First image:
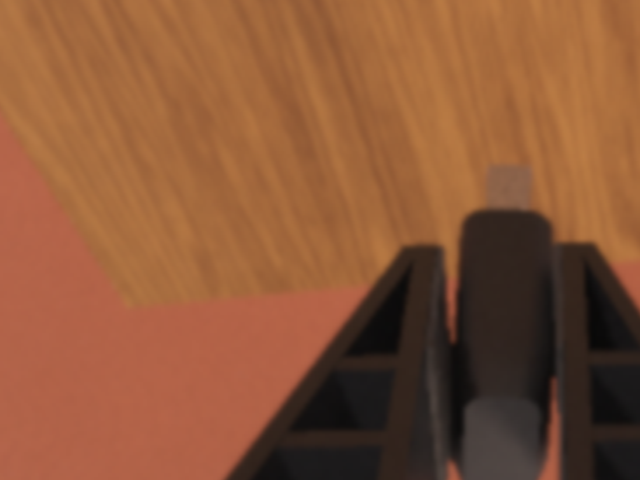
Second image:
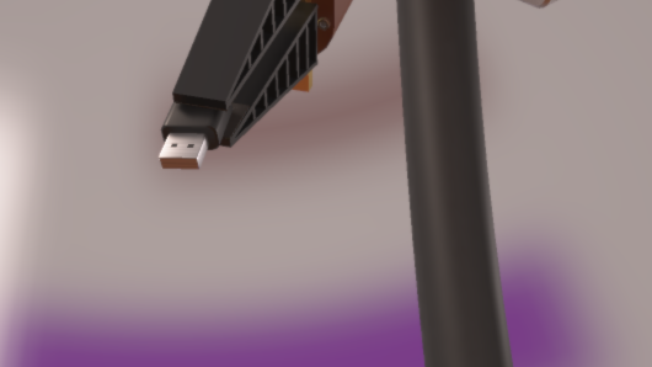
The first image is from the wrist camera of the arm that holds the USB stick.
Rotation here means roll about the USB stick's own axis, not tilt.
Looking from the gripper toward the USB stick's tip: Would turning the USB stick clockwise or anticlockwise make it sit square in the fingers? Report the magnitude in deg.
Anticlockwise, 4°
